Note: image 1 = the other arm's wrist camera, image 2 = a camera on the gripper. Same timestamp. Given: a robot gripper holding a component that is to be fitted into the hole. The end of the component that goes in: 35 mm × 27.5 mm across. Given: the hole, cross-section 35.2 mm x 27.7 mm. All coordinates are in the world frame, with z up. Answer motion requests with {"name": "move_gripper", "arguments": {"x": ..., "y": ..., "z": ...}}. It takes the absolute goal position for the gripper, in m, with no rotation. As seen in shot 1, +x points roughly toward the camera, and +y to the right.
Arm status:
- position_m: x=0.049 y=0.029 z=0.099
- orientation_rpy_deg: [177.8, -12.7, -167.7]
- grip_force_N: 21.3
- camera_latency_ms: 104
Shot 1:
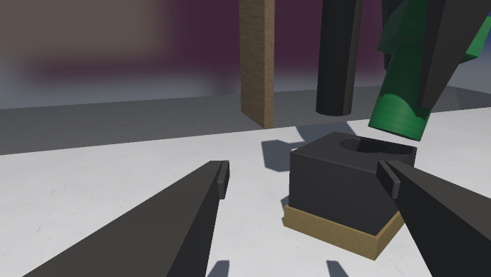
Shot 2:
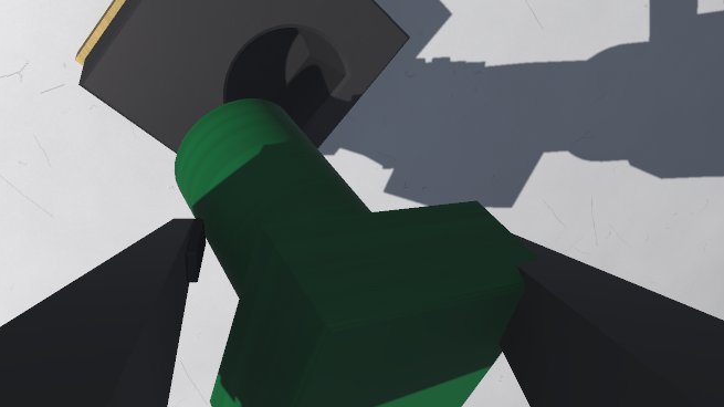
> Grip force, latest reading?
21.3 N
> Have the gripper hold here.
{"name": "move_gripper", "arguments": {"x": 0.049, "y": 0.029, "z": 0.099}}
